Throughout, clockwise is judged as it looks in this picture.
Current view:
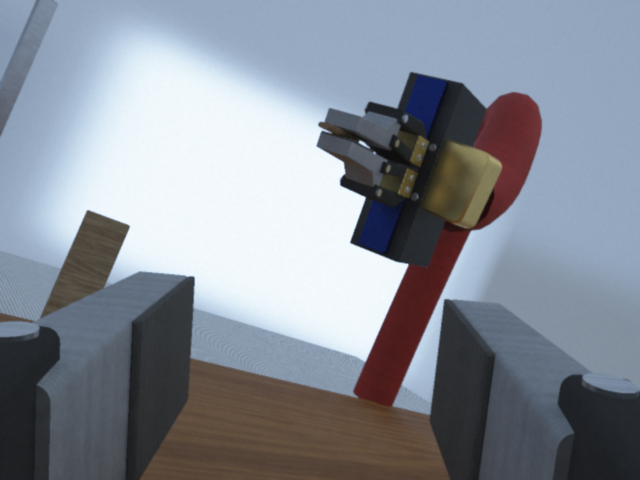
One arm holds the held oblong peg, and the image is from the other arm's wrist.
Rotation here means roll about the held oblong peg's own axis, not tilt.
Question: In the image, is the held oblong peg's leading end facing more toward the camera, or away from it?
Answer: toward
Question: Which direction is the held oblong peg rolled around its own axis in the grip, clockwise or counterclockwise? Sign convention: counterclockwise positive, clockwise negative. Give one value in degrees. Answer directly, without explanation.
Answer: 4
